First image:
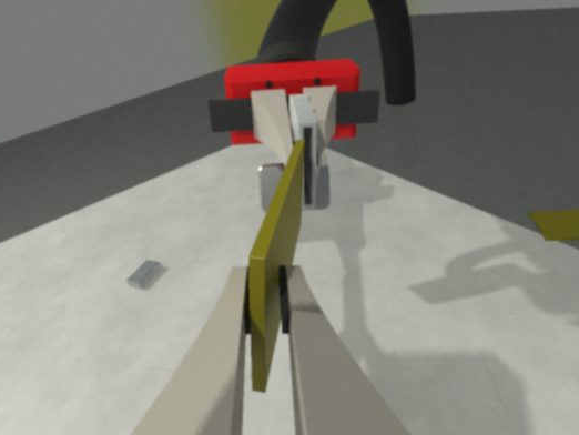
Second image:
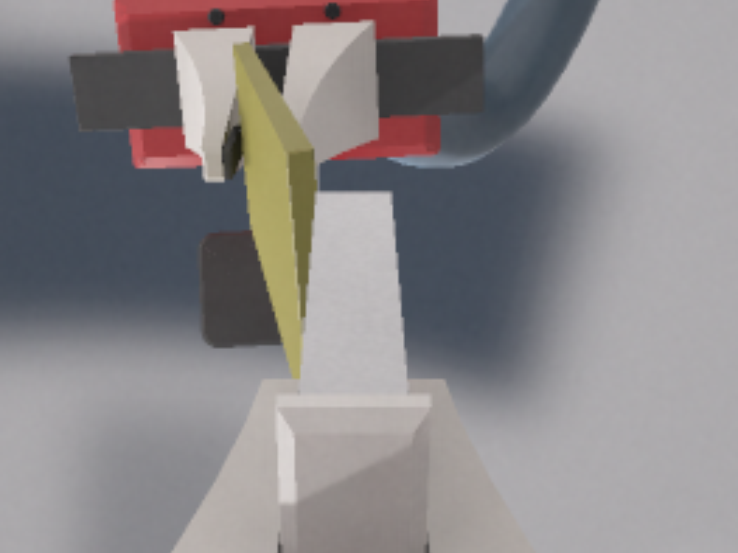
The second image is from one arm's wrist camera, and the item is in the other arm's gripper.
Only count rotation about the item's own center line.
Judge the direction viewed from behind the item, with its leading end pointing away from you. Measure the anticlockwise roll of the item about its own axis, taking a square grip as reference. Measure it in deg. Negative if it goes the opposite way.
-1
